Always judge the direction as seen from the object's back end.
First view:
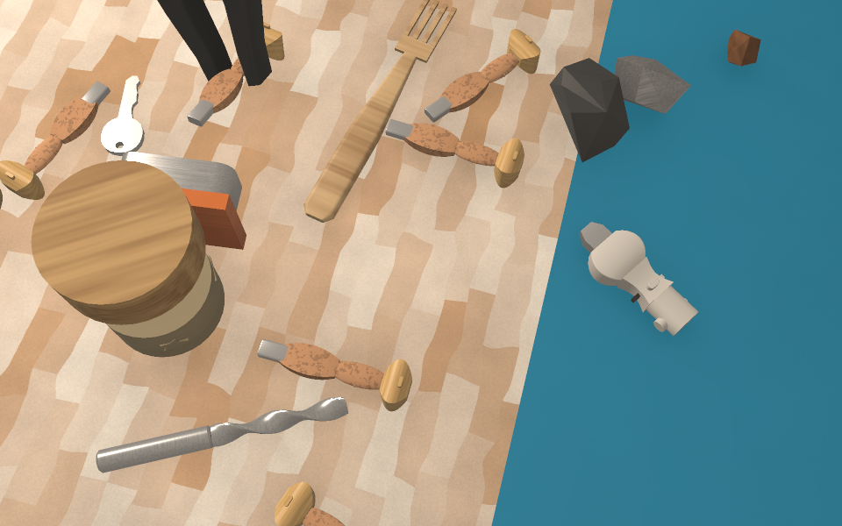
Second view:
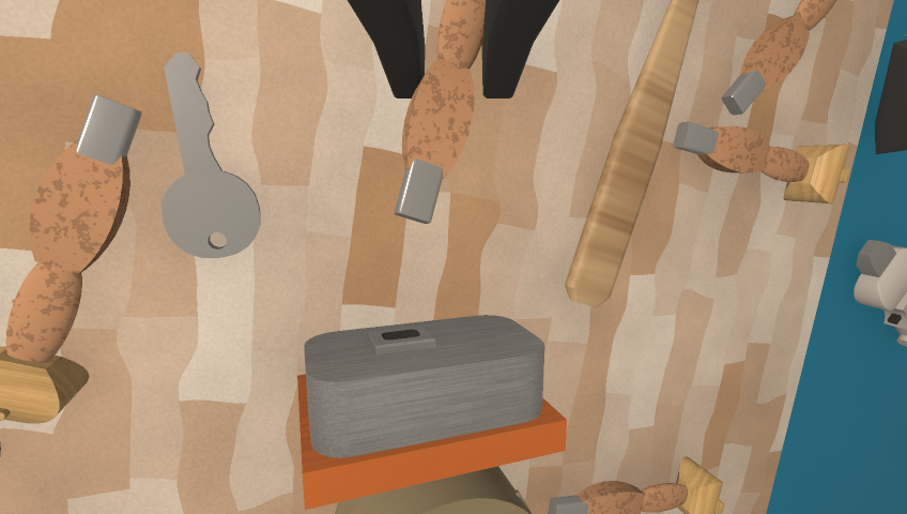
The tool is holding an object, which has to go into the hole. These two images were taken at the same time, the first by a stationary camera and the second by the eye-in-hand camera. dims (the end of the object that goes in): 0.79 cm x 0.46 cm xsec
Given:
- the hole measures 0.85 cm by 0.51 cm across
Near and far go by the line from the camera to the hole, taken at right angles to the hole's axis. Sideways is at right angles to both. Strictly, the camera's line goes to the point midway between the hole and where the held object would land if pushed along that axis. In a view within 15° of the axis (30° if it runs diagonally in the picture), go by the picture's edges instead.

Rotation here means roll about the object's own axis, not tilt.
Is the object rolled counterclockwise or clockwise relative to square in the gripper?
Counterclockwise
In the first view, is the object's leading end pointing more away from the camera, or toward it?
Toward
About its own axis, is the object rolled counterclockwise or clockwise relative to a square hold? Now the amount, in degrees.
Counterclockwise, 20°
